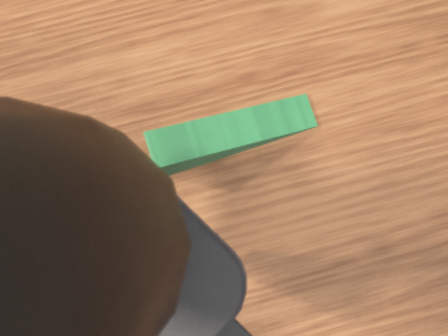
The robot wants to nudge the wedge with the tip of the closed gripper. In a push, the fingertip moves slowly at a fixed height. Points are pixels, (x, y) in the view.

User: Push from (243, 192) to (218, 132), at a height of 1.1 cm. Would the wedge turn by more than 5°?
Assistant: Yes
